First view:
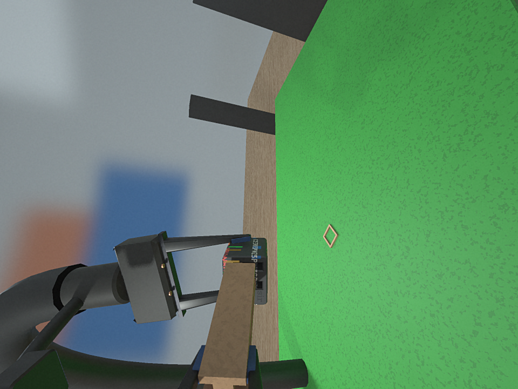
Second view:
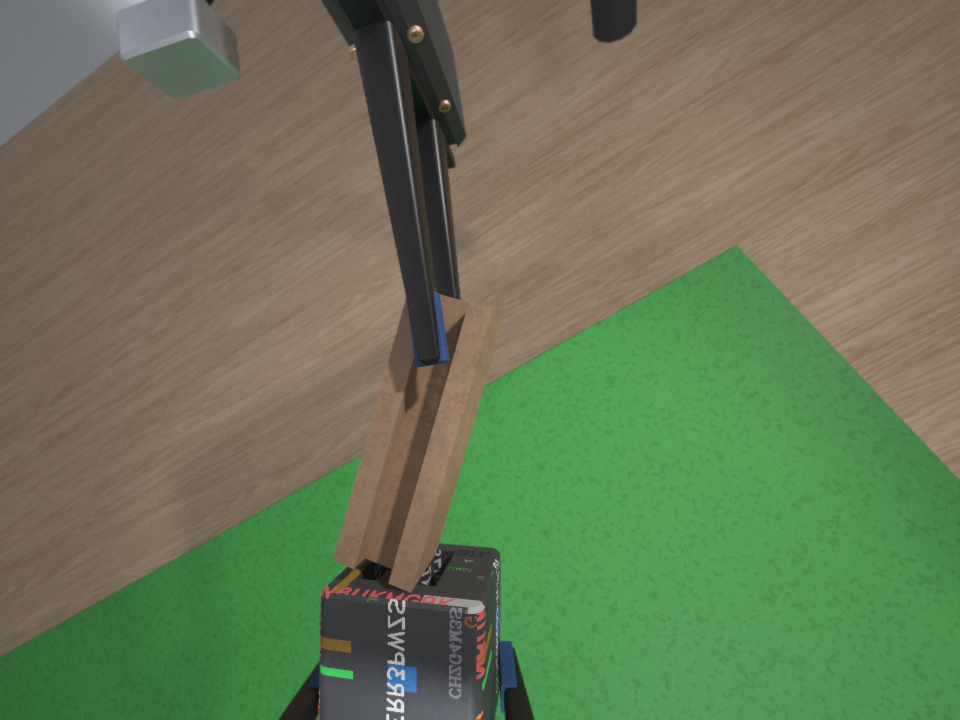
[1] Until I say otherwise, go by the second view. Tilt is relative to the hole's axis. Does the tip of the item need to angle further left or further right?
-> Further right

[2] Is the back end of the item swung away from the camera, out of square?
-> No

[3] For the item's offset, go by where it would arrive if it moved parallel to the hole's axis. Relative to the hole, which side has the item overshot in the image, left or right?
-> Left

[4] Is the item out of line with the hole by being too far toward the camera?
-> Yes
